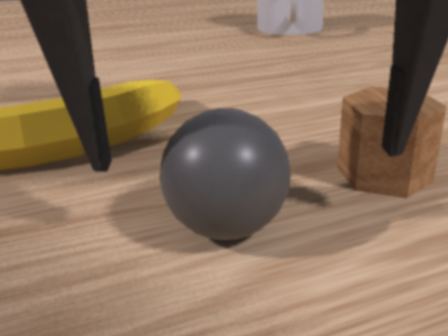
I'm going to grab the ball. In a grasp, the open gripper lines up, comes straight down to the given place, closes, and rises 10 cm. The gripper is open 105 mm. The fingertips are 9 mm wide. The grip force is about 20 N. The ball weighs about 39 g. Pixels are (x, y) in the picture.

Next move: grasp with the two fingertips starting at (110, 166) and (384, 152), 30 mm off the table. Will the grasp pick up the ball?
Yes.
